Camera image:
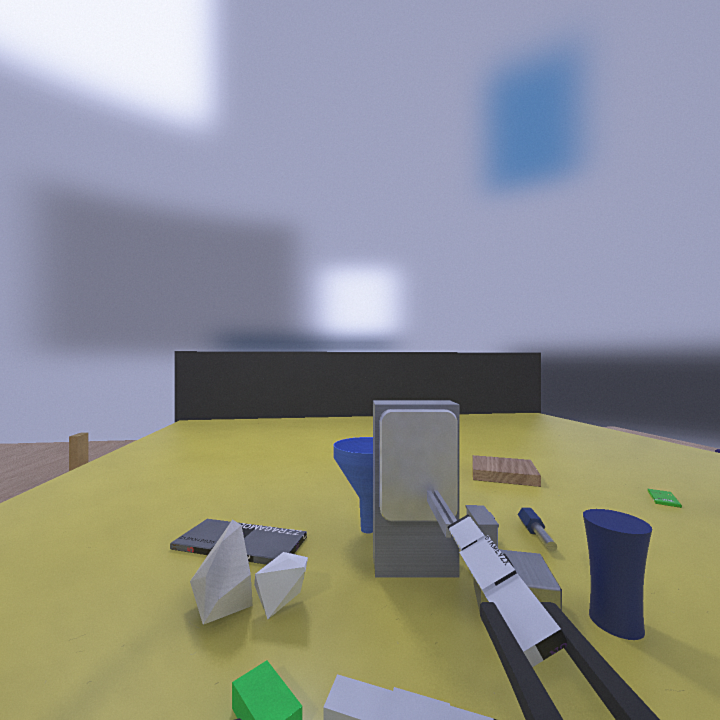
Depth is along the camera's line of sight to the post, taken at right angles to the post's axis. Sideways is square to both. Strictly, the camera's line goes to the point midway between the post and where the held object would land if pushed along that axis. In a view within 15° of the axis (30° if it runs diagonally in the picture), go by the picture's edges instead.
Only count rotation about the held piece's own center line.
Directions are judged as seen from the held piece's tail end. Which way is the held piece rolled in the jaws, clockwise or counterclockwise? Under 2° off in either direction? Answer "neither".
Counterclockwise
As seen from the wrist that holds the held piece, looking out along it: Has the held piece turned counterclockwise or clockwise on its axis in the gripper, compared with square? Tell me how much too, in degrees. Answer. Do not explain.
29.2° counterclockwise
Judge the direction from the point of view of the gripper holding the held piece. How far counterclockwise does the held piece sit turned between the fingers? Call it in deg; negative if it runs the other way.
+29.2
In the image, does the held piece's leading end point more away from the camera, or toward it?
Away
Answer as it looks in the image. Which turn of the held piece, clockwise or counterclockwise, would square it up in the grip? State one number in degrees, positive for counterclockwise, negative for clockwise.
-29.2
